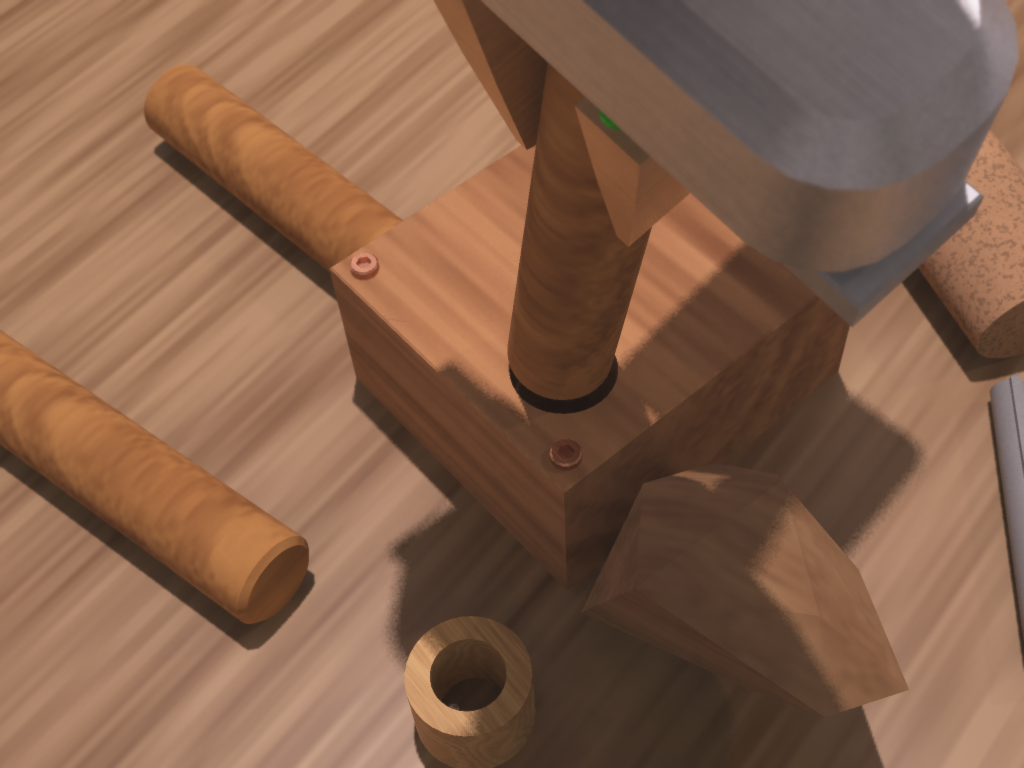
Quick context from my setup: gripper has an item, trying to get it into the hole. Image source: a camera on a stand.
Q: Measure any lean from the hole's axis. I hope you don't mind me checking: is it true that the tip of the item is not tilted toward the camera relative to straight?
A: Yes
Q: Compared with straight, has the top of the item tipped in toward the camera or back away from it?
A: It has tipped 9 degrees in toward the camera.
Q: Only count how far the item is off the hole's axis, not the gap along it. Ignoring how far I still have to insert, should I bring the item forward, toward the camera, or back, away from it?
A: I should bring it forward.
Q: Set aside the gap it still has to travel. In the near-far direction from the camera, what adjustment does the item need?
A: Move it nearer the camera.
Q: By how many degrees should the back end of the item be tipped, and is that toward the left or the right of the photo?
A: 7°, toward the left.
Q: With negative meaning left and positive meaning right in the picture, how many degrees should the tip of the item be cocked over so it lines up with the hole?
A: 7°
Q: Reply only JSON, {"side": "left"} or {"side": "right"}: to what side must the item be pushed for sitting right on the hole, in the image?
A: {"side": "right"}
